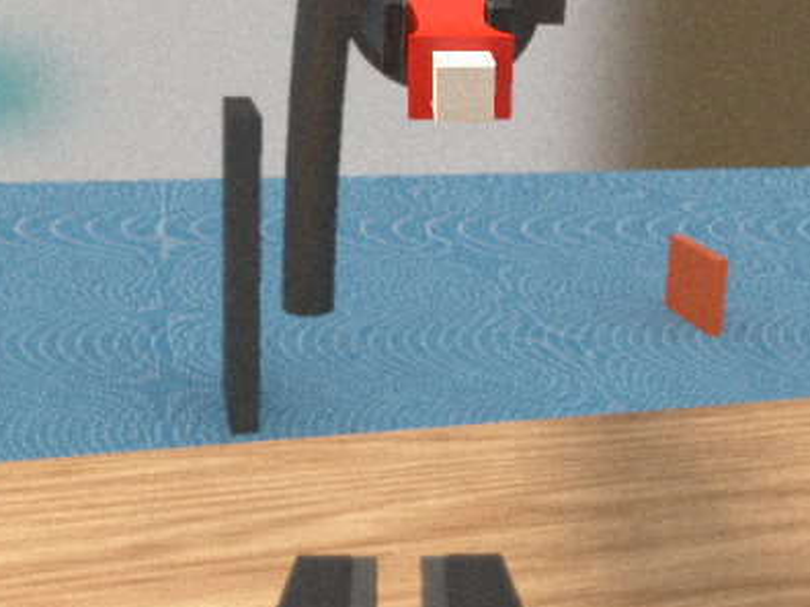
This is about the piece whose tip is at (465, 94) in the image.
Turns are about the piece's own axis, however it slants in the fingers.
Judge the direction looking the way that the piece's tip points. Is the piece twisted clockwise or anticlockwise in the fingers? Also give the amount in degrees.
1.9° clockwise
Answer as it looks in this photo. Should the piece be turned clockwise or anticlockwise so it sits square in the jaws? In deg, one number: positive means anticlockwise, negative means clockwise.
-1.9
